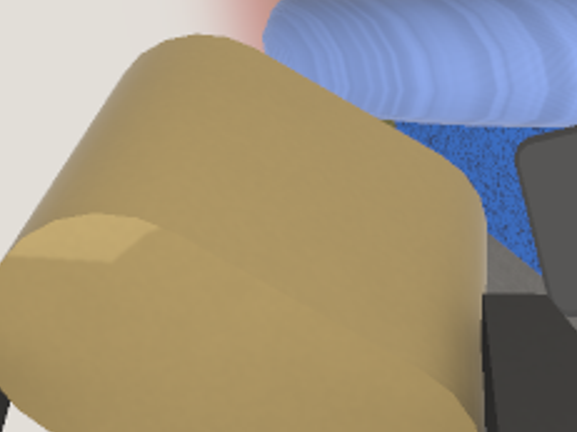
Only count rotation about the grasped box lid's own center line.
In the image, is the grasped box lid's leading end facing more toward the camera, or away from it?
away
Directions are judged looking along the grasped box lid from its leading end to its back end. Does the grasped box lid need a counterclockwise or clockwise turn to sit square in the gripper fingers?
clockwise
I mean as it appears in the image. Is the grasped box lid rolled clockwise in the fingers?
yes
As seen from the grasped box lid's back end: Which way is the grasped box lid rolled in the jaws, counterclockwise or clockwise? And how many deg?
clockwise, 30.9°
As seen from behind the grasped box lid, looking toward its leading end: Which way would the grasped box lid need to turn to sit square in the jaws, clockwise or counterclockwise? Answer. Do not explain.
counterclockwise
